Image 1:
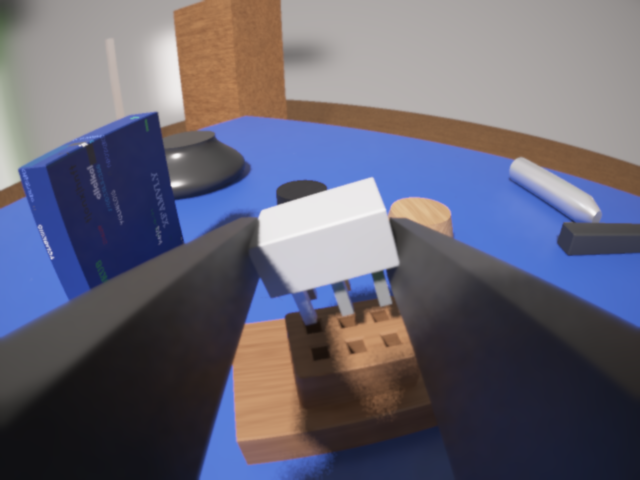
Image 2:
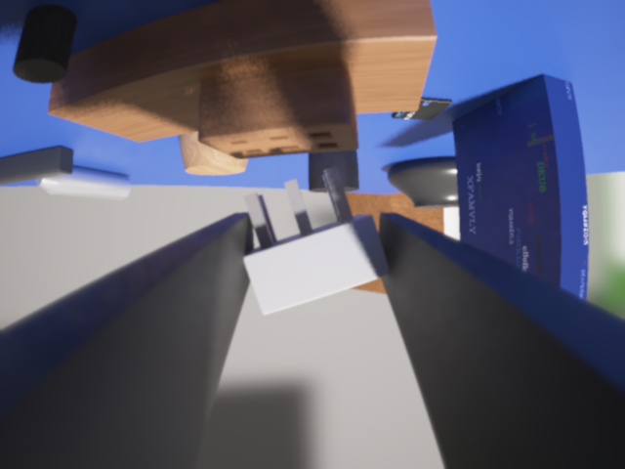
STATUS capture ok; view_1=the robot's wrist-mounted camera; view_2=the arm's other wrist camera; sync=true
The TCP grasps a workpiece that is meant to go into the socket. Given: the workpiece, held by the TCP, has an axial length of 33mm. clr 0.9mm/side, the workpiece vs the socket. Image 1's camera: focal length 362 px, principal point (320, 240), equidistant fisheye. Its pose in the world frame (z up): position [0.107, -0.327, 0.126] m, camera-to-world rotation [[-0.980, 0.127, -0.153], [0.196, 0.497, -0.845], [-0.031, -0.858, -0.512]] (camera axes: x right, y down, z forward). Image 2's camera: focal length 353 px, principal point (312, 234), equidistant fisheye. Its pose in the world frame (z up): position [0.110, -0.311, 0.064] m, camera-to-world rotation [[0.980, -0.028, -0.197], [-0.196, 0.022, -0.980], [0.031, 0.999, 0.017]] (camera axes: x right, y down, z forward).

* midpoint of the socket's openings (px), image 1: (352, 332)
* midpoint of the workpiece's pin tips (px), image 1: (347, 299)
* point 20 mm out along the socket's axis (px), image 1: (353, 285)
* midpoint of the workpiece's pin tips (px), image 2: (291, 183)
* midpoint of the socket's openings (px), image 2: (283, 144)
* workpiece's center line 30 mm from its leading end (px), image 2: (321, 276)
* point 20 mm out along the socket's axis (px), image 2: (285, 212)
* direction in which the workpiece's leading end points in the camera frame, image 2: [-0.31, -0.95, -0.06]
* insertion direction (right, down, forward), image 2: [-0.03, -1.00, -0.02]
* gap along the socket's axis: 11.1 mm
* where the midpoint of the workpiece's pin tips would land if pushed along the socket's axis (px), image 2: (290, 147)
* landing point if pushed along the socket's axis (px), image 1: (346, 324)

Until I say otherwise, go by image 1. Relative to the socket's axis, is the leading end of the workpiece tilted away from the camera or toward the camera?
toward

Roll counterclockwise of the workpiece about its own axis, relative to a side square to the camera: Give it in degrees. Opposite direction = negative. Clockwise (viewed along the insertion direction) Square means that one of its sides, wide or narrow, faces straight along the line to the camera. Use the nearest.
-9.0

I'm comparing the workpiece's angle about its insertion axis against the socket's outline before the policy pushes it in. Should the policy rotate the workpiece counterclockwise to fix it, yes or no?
Yes.

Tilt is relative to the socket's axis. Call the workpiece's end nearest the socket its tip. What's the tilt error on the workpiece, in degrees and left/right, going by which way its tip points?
16.4° right

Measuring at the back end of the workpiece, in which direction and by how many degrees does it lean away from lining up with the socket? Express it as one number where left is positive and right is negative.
+16.4°

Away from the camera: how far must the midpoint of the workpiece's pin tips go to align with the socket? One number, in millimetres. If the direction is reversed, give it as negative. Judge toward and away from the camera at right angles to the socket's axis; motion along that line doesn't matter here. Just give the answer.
-4.0

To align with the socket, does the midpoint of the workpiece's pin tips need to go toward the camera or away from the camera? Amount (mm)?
toward, 4.0 mm
